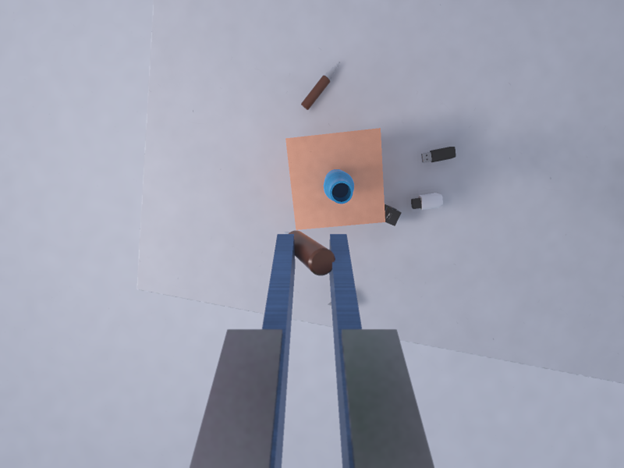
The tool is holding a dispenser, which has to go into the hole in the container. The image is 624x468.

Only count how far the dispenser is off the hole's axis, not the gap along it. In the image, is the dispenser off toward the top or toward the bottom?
Bottom

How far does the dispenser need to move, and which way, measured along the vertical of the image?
26.4 mm toward the top

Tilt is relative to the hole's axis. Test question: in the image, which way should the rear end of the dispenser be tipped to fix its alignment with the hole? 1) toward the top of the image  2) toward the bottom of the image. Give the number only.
2

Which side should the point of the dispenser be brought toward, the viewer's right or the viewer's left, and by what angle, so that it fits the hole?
The viewer's right, 21°

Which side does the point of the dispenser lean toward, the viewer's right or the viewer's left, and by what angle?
The viewer's left, 21°

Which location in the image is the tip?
(285, 233)

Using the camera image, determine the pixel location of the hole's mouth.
(341, 192)

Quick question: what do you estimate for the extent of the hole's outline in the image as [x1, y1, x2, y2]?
[332, 182, 350, 201]

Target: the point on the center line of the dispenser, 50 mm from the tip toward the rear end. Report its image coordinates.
(308, 251)

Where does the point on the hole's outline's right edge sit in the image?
(350, 192)

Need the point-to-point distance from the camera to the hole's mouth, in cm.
19.8 cm

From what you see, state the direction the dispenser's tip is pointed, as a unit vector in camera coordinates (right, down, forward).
[-0.31, -0.19, 0.93]

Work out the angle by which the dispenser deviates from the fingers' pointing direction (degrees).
29°

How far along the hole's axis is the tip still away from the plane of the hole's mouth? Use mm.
Hard to tell from nearly end-on: roughly 0 to 14 mm. A side view would help.

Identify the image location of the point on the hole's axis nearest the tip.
(341, 192)

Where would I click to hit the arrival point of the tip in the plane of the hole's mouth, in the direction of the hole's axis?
(285, 232)
